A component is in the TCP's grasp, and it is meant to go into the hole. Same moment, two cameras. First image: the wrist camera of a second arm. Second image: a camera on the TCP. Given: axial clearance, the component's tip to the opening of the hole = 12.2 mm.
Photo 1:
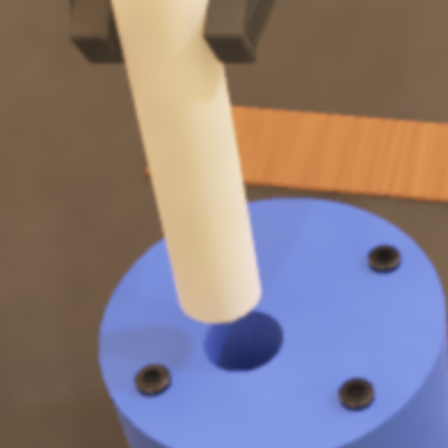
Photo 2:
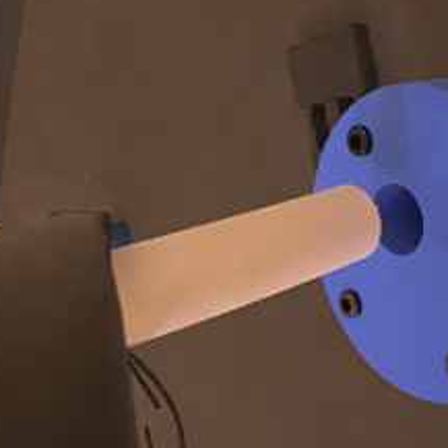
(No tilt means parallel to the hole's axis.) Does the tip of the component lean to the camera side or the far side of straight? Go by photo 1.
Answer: It leans to the camera side, by 5.8°.
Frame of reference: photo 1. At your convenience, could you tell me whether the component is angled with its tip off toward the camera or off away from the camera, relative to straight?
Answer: Toward
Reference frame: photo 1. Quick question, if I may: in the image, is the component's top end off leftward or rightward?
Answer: It is off 2.5° rightward.
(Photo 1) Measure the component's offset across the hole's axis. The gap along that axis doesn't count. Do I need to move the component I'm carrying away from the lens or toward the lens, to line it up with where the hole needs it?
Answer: I need to move it toward the lens.
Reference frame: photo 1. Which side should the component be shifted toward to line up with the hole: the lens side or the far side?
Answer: the lens side
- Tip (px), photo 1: [220, 298]
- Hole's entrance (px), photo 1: [243, 340]
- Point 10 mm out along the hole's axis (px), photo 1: [235, 307]
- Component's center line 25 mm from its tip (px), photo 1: [200, 193]
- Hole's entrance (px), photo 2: [396, 219]
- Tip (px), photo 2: [354, 220]
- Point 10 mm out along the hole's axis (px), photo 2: [362, 230]
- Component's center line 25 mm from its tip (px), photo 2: [259, 253]
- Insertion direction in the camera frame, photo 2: [0.92, -0.16, 0.36]
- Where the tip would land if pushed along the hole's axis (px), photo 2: [397, 209]
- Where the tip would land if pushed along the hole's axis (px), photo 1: [231, 340]
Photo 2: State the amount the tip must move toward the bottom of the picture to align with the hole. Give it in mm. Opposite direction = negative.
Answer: 2.1
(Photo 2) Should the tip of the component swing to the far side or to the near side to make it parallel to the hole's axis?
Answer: Near side
